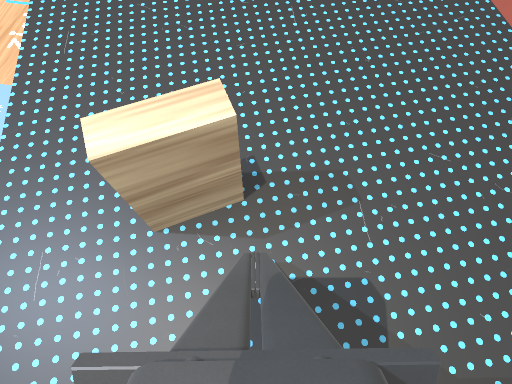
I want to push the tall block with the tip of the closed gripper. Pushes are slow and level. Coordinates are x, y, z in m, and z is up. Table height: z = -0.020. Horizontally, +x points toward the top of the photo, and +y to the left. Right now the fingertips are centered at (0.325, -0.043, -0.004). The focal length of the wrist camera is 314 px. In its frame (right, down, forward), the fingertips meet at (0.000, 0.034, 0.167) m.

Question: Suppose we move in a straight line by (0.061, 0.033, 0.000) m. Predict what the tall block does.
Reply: It slides, and turns counterclockwise by about 45° (seen from above).
